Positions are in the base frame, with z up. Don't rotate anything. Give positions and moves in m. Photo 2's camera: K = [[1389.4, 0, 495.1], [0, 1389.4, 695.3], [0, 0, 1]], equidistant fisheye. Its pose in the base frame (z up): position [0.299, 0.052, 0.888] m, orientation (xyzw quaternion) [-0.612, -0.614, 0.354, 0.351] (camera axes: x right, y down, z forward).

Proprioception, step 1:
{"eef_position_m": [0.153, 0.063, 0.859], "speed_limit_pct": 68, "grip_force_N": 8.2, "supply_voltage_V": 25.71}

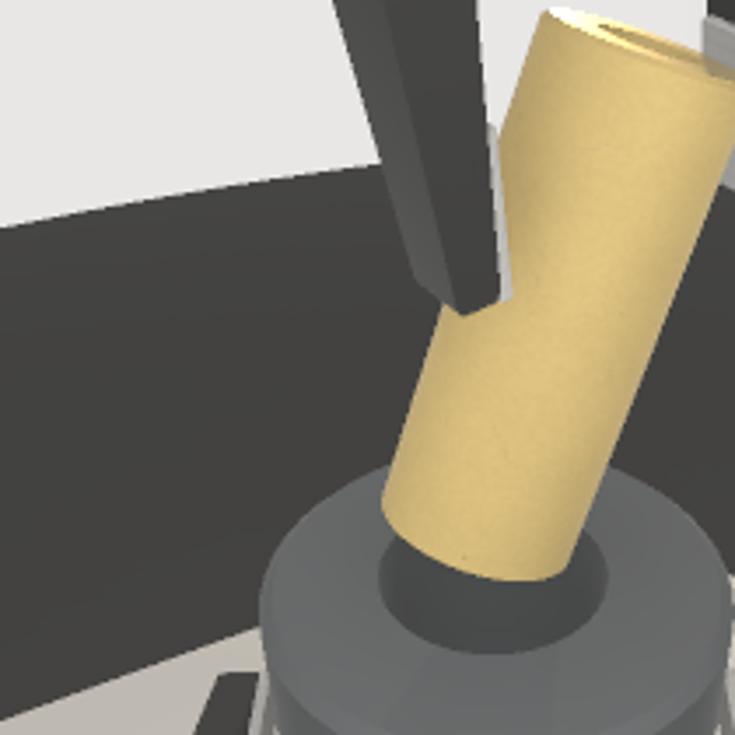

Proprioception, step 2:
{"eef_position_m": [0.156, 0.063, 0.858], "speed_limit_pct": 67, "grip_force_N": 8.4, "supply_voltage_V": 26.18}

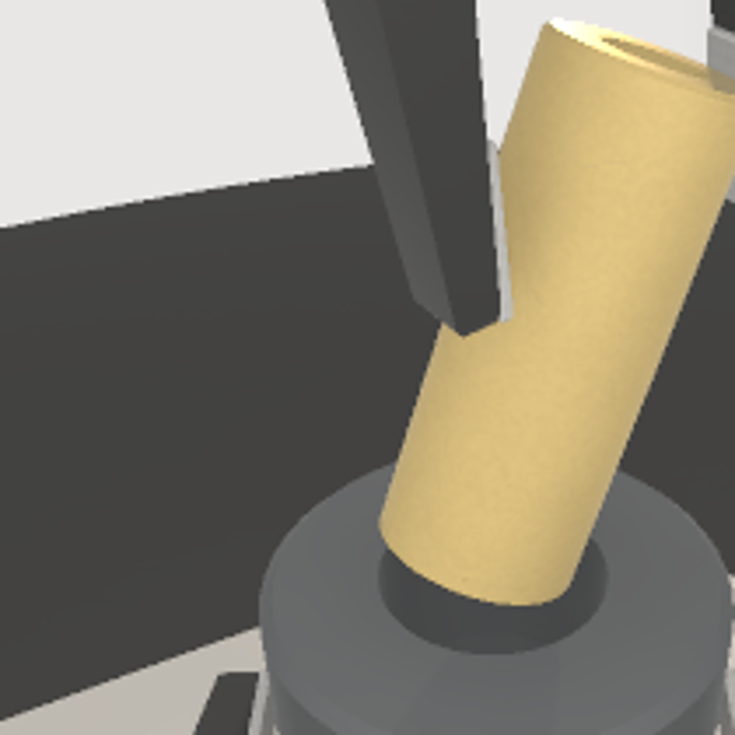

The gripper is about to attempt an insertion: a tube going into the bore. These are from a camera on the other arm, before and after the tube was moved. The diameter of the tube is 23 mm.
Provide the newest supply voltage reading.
26.18 V
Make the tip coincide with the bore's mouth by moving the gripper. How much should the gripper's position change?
[-0.003, 0.002, -0.005]
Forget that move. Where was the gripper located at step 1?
[0.153, 0.063, 0.859]
